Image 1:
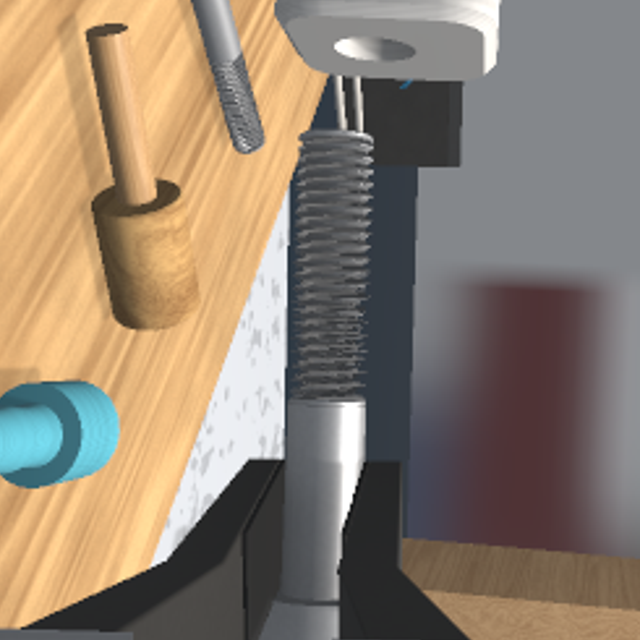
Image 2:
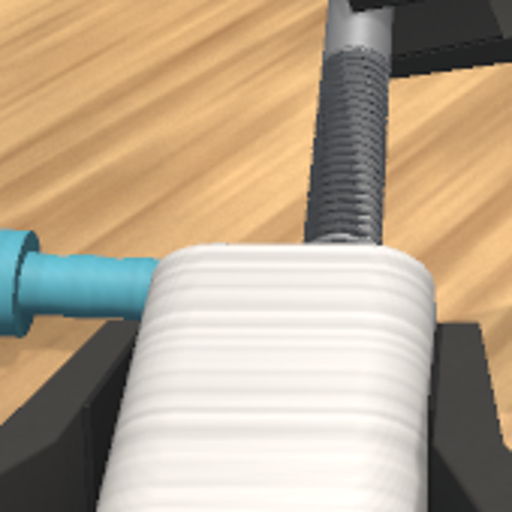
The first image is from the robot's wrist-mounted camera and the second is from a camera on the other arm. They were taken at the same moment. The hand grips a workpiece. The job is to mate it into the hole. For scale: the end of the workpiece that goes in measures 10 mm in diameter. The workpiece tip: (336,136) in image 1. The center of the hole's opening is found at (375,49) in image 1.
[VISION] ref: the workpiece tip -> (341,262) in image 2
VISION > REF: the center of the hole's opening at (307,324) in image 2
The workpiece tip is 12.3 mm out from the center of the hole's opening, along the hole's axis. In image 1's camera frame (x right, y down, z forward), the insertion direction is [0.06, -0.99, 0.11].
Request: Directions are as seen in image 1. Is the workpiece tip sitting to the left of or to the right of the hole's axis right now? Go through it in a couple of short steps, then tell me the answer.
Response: Tip at (336,136), hole at (375,49)
Gap along the axis ≈ 12.3 mm
Pushed straight in, it lands at (343,42)
Its miss has a component of 32.5 px left
Scale that way ≈ 7.73 px/mm
Offset = 32.5 / 7.73 = 4.2 mm
=> left

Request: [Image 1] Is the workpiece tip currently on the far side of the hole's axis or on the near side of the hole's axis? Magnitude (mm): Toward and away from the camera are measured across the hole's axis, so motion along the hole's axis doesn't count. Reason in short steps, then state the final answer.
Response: Image 1: tip at (336,136), hole at (375,49)
Image 2: tip at (341,262), hole at (307,324)
Let g be the gap along the axis, d the offset away from image 1's camera, and s the offset to the right in image 1
s ≈ -4.2 mm
In image 1 it looks 11.2 mm out along the axis: 0.96 g + 0.28 d = 11.2
In image 2 it looks 3.1 mm across the axis (right is positive): -0.96 d - 0.29 s = 3.1
Solving: g = 12.2 mm, d = -2.0 mm
=> 2.0 mm to the near side
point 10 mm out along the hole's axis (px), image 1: (370,124)
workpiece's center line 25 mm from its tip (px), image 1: (329,332)
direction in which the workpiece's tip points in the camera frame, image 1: [0.03, -1.00, 0.10]
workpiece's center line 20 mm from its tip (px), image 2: (350,142)
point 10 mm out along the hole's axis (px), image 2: (315,256)
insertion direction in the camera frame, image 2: [-0.02, 0.68, -0.73]
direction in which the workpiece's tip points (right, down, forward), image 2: [0.00, 0.70, -0.71]
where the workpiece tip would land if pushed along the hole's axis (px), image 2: (332,345)

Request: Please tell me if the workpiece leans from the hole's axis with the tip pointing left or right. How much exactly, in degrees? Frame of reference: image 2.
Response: 1 degree right

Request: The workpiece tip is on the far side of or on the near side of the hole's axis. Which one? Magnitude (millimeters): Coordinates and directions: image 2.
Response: 3.5 mm to the far side

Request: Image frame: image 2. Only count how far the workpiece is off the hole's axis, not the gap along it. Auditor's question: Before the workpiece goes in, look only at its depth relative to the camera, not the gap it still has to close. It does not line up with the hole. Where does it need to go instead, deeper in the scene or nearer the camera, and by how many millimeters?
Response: Nearer the camera, 3.5 mm

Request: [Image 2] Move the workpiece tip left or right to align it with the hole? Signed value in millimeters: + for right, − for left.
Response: -3.1

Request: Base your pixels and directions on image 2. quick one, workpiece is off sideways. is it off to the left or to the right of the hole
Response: to the right
